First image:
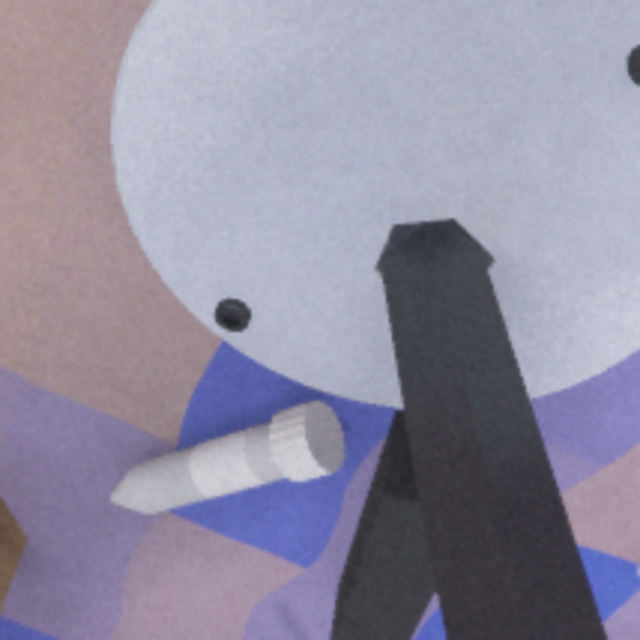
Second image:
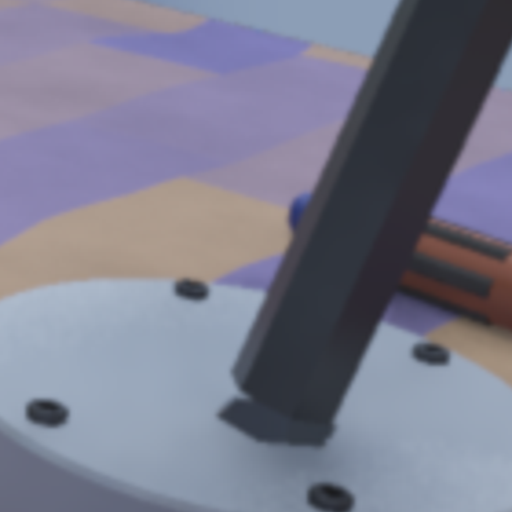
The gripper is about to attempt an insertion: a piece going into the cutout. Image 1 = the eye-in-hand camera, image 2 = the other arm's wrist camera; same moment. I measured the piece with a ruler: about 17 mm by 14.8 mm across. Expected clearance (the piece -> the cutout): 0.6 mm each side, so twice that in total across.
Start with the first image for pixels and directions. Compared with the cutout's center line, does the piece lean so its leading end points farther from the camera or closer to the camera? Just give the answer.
Farther
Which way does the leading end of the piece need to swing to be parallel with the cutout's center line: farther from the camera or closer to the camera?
Closer
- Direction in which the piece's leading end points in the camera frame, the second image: [-0.35, 0.89, 0.28]
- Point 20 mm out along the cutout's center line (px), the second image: [302, 295]
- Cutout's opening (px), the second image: [276, 421]
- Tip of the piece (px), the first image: [431, 272]
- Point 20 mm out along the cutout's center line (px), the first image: [419, 356]
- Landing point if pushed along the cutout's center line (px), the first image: [434, 259]
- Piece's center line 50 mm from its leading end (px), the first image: [495, 534]
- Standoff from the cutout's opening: 3.1 mm
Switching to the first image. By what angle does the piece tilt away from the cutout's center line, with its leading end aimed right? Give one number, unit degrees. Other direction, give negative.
-13
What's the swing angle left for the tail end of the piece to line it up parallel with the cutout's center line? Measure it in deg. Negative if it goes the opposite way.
+13
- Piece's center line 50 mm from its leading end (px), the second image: [425, 86]
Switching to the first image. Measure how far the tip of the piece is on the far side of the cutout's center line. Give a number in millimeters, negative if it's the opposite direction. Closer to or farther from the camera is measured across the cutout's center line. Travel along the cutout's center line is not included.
-1.1
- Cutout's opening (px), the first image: [433, 264]
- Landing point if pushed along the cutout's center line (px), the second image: [276, 418]
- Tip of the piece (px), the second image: [280, 398]
